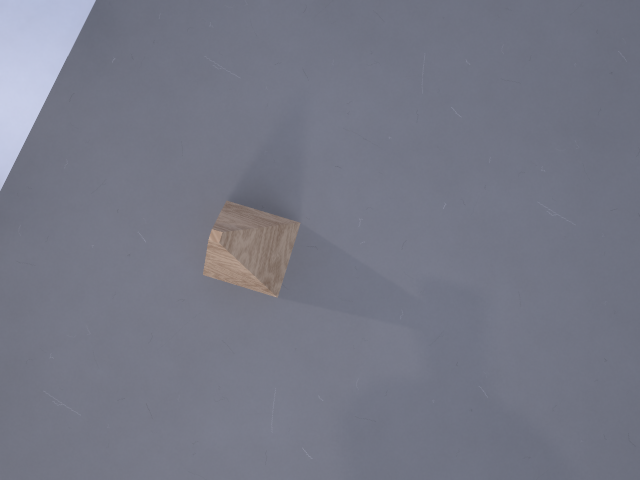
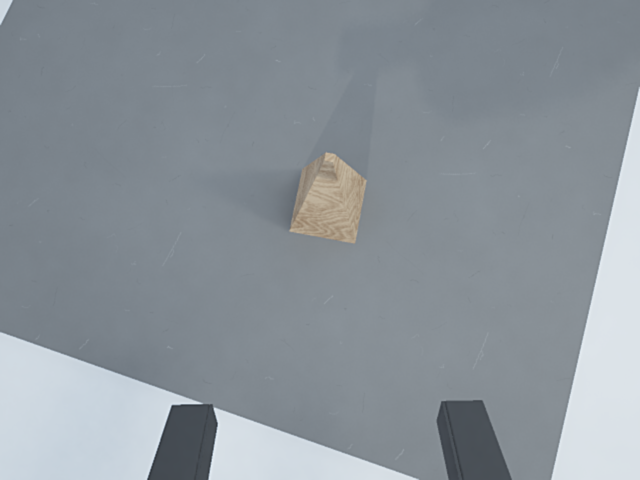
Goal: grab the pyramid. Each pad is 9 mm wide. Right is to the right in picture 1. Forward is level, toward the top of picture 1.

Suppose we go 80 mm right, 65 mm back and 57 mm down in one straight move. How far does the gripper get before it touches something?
All the way
